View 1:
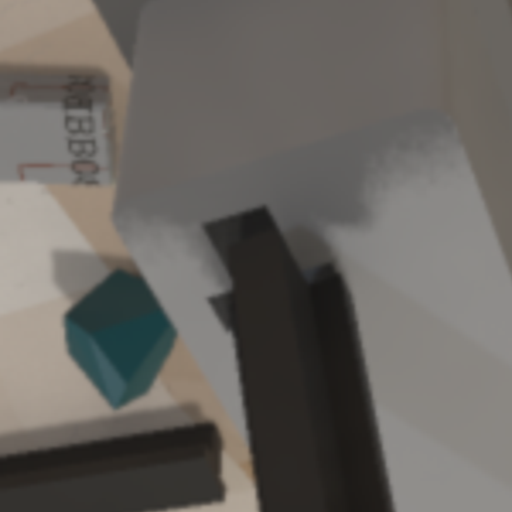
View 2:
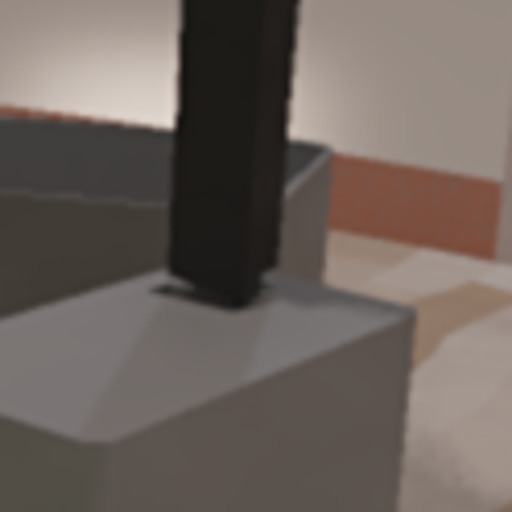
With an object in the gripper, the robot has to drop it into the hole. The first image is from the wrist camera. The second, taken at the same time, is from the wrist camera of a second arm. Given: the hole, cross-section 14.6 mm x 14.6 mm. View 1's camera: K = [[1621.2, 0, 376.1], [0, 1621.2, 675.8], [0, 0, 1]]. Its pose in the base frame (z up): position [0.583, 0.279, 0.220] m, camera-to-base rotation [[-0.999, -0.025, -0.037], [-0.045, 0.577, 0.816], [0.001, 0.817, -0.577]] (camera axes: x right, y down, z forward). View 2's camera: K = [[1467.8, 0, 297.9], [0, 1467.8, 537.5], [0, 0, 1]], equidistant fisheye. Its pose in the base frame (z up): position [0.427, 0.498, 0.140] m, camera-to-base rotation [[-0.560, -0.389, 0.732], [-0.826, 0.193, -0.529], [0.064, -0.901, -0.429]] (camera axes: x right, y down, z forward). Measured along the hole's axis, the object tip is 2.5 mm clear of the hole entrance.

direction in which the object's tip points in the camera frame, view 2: [-0.08, 0.81, 0.58]

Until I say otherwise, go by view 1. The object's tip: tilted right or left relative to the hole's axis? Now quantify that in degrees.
9° left

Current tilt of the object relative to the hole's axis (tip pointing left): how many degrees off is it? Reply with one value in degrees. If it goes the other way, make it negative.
9
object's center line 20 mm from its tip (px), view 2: (243, 136)
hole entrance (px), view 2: (221, 290)
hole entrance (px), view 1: (261, 267)
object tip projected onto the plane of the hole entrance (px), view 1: (275, 260)
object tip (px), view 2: (233, 275)

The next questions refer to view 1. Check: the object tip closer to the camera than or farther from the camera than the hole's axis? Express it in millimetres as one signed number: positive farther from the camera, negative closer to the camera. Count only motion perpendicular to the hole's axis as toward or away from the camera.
-1

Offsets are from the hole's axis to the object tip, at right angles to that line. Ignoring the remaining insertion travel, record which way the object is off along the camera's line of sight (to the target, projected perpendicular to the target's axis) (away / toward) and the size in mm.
Toward, 1 mm
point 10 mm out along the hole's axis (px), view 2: (224, 219)
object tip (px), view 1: (274, 276)
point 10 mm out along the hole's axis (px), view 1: (257, 332)

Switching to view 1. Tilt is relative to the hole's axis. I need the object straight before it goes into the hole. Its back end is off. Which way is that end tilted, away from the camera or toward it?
Away from the camera.

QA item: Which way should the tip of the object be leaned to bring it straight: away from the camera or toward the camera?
The tip should be leaned 4° away from the camera.
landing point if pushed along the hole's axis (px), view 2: (232, 292)
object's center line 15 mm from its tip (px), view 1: (293, 386)
